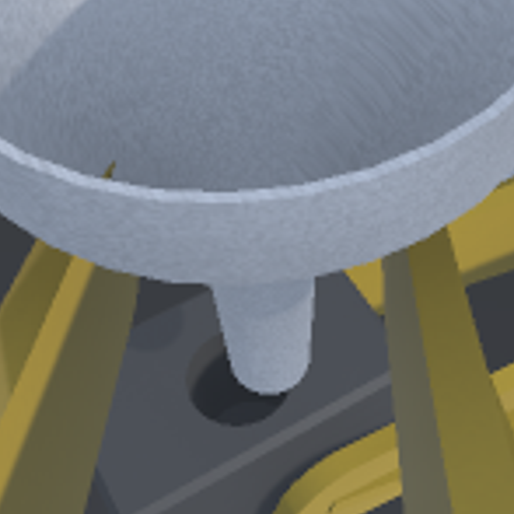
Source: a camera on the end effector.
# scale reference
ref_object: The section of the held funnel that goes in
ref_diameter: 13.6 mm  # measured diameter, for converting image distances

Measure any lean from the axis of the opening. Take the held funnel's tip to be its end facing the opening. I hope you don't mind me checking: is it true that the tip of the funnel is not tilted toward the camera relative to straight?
Yes
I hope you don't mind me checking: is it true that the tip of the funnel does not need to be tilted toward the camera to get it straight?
No
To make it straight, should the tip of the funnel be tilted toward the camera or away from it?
The tip should be tilted 3° toward the camera.
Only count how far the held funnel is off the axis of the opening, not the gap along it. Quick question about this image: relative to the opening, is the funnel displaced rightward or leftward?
It's displaced rightward.
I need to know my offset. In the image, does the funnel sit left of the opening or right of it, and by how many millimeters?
Right of it, 4.7 mm
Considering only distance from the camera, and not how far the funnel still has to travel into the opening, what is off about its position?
It is too close to the camera
